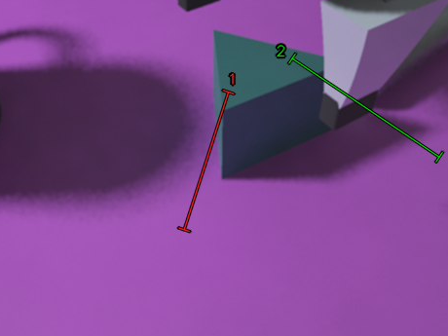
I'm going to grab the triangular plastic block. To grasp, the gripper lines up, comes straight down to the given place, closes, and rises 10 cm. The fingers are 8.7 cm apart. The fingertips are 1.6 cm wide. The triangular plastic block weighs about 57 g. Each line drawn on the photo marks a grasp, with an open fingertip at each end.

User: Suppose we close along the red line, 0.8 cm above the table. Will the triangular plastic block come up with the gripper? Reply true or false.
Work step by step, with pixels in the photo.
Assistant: Open fingertips: (184, 229) and (228, 92)
Way in: a finger hits the triangular plastic block at (213, 34).
Answer: false
